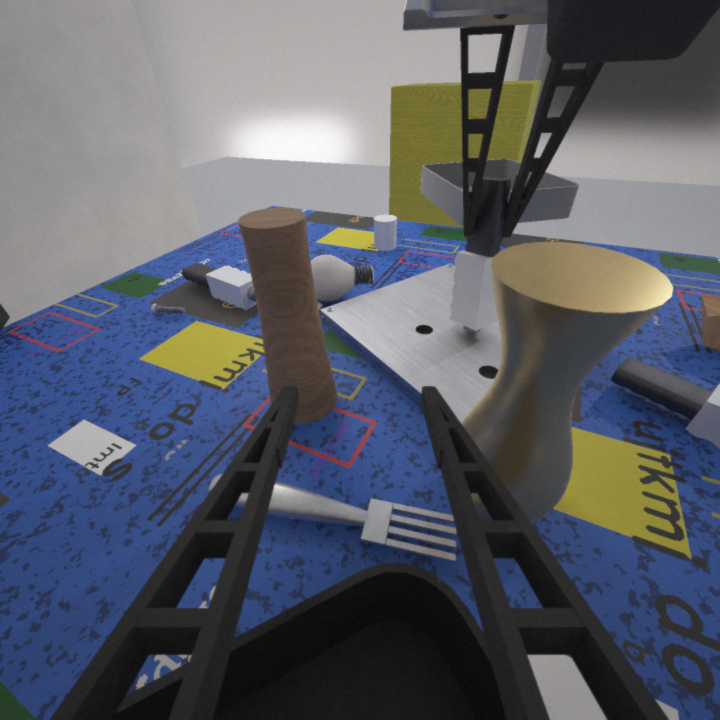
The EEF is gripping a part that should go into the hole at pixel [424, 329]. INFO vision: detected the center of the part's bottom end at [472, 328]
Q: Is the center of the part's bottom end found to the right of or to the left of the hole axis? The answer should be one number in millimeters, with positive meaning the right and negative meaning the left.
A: 32.3
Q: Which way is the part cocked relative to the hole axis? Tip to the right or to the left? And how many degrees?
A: Right, 2.4 degrees
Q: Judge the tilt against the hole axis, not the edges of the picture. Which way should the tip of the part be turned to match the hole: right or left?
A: Left
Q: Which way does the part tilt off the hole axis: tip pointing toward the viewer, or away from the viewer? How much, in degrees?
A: Toward, 5.8 degrees
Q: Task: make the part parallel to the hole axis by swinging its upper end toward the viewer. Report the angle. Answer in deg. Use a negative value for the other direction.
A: 5.8
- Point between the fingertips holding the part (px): [486, 233]
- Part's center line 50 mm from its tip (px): [481, 256]
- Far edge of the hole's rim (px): [425, 324]
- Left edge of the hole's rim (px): [415, 328]
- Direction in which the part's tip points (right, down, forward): [0.05, 0.85, 0.53]
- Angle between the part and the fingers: 23.3 degrees
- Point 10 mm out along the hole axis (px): [425, 317]
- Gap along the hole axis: 2.4 mm
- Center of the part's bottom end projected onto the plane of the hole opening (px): [471, 331]
